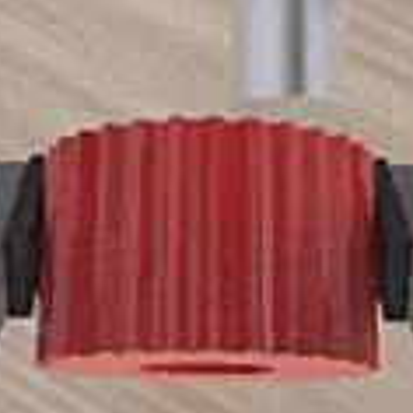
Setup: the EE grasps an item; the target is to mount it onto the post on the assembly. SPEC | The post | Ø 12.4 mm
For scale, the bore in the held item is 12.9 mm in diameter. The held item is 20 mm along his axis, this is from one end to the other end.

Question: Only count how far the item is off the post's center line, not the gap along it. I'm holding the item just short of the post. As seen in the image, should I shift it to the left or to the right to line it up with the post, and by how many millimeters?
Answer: To the right, 7.9 mm
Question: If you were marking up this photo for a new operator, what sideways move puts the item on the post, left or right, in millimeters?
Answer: Right, 7.9 mm
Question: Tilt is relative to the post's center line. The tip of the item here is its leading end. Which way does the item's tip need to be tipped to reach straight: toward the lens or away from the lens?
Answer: Toward the lens, by 2.7°.
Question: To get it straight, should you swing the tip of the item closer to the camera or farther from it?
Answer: closer
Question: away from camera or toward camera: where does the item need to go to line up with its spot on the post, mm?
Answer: away from camera, 5.9 mm
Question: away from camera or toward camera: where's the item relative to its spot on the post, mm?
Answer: toward camera, 5.9 mm
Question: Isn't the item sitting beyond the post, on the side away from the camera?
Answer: No
